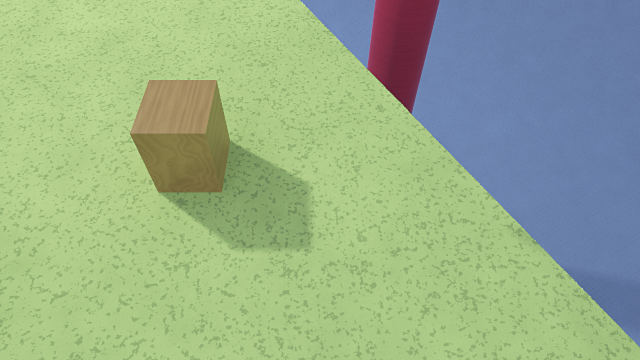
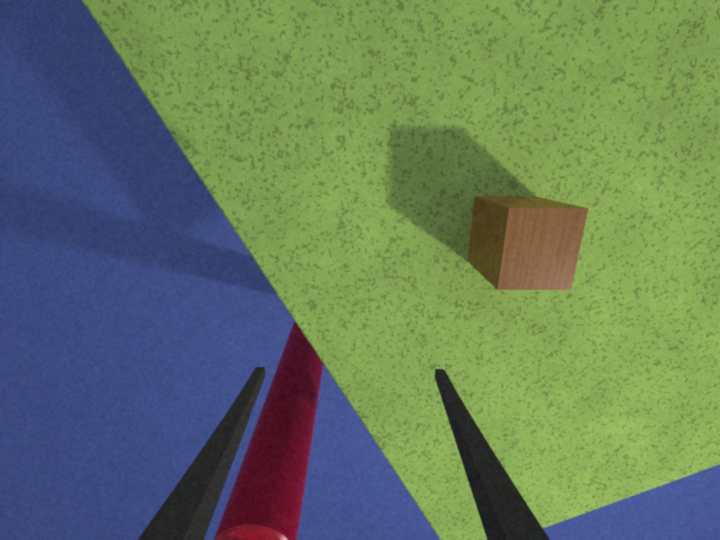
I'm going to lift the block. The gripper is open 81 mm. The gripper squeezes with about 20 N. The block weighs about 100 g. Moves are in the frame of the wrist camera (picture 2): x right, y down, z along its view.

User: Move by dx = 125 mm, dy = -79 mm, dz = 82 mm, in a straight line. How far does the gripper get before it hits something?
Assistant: About 118 mm

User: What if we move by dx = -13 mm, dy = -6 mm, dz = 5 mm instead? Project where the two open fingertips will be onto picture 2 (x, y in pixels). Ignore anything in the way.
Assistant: (240, 355) and (405, 357)

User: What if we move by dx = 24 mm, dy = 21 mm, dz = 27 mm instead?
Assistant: (322, 393) and (467, 395)
